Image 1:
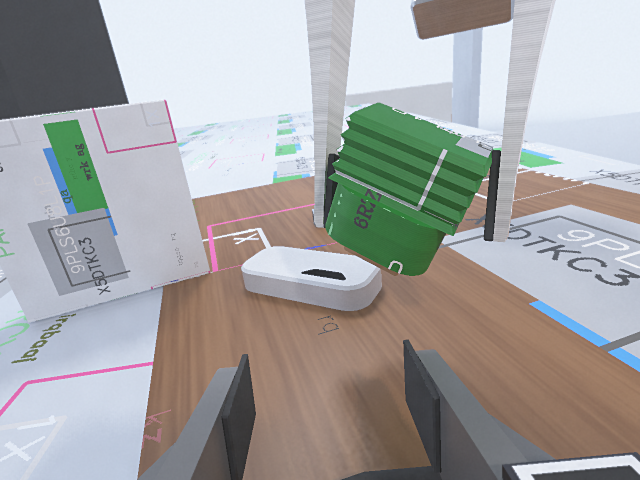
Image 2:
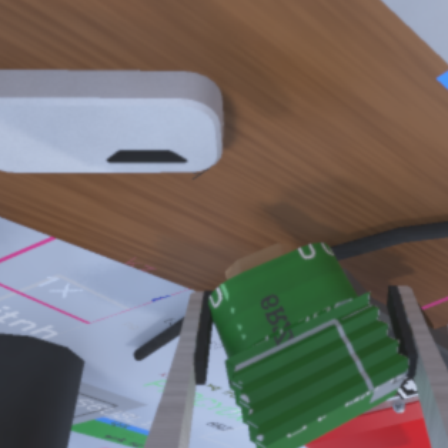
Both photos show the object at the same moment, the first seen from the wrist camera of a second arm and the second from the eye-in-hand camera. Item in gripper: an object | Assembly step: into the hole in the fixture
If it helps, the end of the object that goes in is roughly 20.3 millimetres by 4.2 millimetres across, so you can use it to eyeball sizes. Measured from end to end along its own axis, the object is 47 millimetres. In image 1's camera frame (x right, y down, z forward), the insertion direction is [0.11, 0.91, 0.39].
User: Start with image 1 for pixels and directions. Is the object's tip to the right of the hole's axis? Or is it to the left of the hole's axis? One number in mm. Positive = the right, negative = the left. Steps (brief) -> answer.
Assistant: Tip at (371, 260), hole at (324, 273)
Gap along the axis ≈ 20.0 mm
Pushed straight in, it lands at (374, 309)
Its miss has a component of 45.7 px to the right
Scale that way ≈ 2.5 px/mm
Offset = 45.7 / 2.5 = 18.3 mm
Final answer: +18.3
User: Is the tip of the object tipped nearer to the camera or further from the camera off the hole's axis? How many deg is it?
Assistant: 12° further
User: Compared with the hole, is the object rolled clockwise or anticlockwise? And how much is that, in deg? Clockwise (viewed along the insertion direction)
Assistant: 1° anticlockwise
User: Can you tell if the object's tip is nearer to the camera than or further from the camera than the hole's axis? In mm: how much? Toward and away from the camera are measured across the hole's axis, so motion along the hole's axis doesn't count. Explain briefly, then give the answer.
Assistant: Image 1: tip at (371, 260), hole at (324, 273)
Image 2: tip at (257, 254), hole at (146, 156)
Let g be the gap along the axis, d the offset away from image 1's camera, and s the offset to the right in image 1
s ≈ 18.3 mm
In image 1 it looks 2.6 mm out along the axis: 0.88 g + 0.47 d - 0.03 s = 2.6
In image 2 it looks 22.6 mm out along the axis: 0.79 g - 0.46 d - 0.41 s = 22.6
Solving: g = 20.1 mm, d = -30.9 mm
Final answer: 30.9 mm nearer
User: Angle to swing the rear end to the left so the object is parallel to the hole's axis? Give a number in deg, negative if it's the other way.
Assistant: +20
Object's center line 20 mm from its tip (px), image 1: (391, 211)
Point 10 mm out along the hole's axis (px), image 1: (322, 253)
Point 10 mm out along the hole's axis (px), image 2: (141, 186)
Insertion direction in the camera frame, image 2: [-0.05, -0.74, 0.67]
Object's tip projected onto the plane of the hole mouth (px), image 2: (258, 195)
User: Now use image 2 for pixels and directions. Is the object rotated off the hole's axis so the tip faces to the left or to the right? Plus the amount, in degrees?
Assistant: 24° left
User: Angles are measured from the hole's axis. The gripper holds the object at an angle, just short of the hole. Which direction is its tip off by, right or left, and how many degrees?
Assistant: Left, 24 degrees
